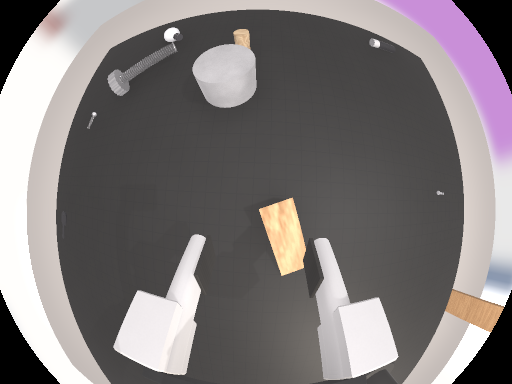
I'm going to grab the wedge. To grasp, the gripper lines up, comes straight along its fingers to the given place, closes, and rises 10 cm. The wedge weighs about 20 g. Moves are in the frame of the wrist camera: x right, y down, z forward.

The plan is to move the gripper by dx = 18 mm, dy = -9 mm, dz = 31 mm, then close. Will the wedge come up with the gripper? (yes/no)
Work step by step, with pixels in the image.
Open fingertips: (243, 225) and (316, 226)
Their height above the table: 30 mm
Way in: clear.
Between the pads: nothing. They close 5 mm short of it.
Answer: no
